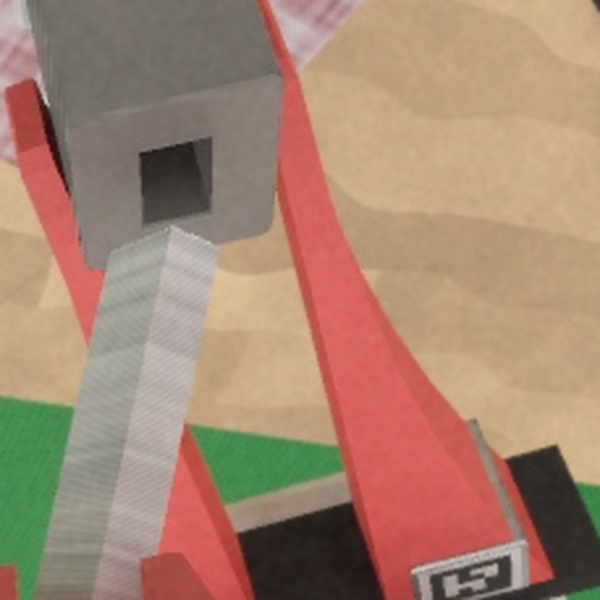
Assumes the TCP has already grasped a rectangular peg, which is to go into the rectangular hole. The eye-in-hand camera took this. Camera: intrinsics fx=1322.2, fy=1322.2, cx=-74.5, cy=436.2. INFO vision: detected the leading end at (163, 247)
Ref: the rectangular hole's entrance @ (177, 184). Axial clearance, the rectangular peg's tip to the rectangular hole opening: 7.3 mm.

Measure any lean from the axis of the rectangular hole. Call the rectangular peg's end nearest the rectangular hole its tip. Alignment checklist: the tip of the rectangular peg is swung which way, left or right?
right
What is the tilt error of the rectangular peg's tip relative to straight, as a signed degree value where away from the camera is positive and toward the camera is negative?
-9°
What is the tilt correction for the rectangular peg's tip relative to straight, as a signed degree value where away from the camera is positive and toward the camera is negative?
+9°
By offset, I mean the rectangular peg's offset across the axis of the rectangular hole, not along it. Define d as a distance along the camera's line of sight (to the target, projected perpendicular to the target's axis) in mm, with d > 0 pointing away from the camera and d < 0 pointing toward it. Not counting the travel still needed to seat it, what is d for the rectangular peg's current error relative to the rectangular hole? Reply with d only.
-1.6
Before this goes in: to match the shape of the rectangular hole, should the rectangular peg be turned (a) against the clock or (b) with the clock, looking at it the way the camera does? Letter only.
a
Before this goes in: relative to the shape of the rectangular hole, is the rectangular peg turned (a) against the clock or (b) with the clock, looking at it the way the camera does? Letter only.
b
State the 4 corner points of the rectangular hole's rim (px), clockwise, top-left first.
(139, 154), (212, 138), (212, 212), (144, 226)
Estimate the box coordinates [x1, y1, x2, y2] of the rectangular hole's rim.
[139, 138, 212, 226]
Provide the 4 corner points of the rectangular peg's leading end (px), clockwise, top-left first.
(110, 249), (172, 224), (220, 245), (156, 269)
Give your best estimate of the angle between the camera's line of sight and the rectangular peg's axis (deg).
68
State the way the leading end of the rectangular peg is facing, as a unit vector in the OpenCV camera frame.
[0.23, -0.95, 0.21]
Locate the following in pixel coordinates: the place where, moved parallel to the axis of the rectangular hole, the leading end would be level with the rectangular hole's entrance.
(146, 182)
